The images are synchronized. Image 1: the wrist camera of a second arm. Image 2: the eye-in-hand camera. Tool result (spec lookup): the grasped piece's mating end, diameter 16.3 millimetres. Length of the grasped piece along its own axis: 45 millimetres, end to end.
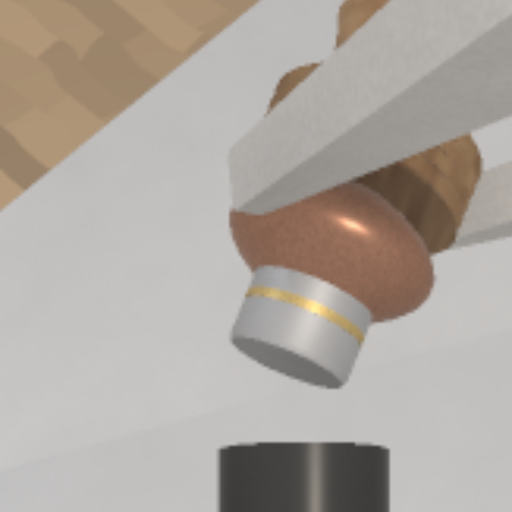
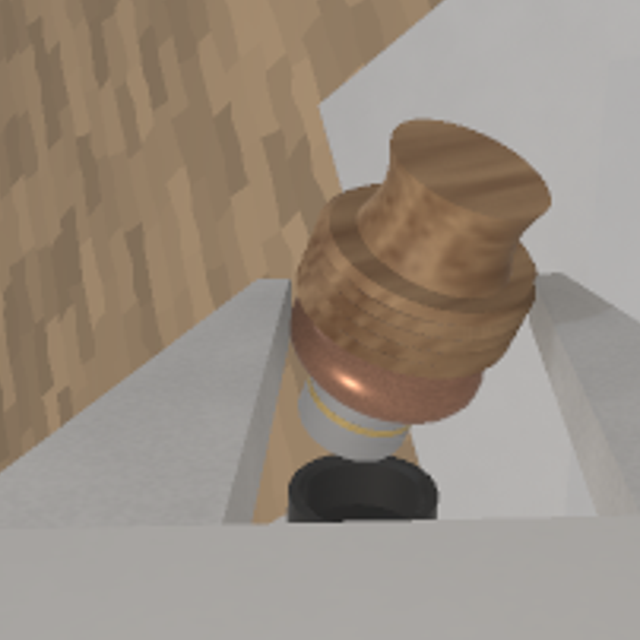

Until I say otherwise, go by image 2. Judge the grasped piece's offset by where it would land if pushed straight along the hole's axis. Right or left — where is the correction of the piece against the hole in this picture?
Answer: Right
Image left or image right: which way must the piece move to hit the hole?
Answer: Image right
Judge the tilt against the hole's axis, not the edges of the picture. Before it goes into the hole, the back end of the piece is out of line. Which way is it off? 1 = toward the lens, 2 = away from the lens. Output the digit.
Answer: 1
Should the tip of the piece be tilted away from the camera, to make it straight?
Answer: No
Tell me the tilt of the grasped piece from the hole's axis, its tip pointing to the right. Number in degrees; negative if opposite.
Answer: -17.4
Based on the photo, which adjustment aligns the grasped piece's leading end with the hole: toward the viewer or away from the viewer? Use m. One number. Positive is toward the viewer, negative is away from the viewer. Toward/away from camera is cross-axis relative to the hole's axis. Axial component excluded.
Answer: 0.0006
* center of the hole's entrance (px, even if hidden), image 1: (303, 450)
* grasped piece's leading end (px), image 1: (286, 363)
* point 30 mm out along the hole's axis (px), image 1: (303, 218)
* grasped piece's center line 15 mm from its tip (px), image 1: (329, 256)
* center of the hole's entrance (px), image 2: (363, 489)
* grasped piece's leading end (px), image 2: (350, 421)
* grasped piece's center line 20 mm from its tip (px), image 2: (399, 317)
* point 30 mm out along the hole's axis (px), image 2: (374, 302)
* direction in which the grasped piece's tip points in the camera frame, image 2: [-0.36, 0.76, 0.53]
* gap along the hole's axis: 0.0111 m
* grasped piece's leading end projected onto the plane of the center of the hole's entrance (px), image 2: (346, 487)
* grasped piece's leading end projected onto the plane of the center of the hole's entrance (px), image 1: (286, 449)
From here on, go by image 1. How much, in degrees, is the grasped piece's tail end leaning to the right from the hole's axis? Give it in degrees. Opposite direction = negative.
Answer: 21.8
